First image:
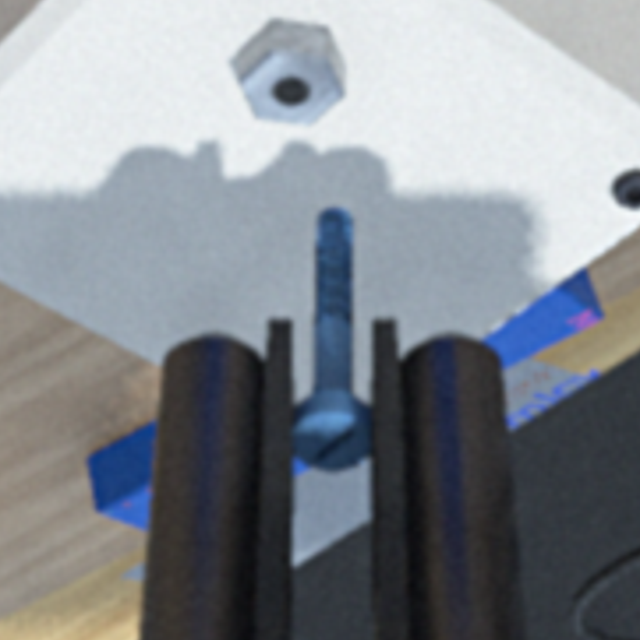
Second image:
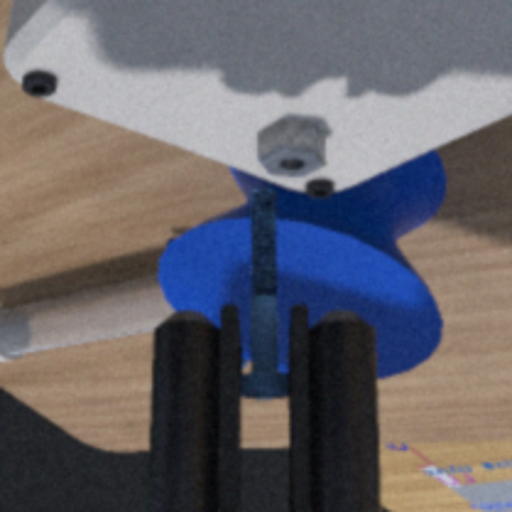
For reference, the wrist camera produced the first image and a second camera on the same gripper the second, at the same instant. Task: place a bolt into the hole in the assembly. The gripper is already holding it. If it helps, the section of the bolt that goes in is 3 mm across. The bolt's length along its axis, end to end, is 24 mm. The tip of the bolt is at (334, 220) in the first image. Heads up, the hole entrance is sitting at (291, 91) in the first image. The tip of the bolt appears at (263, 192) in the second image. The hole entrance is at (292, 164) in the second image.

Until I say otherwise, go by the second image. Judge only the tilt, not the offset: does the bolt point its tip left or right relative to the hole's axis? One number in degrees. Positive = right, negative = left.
0
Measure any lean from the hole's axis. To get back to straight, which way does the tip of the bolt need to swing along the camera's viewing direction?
Away from the camera
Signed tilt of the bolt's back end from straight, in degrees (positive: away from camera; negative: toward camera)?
+6°
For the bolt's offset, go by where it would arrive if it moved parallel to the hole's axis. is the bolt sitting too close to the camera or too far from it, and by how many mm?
too close to the camera, 6.9 mm
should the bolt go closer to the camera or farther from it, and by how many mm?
farther from the camera, 6.9 mm
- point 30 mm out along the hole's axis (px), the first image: (281, 393)
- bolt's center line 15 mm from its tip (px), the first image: (333, 355)
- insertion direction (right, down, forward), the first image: [0.00, -0.61, 0.79]
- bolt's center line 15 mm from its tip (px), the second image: (264, 320)
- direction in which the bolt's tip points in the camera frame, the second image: [-0.01, -0.99, 0.12]
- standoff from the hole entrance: 7.4 mm
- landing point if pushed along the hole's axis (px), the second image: (263, 137)
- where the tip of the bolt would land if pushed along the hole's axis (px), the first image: (335, 154)
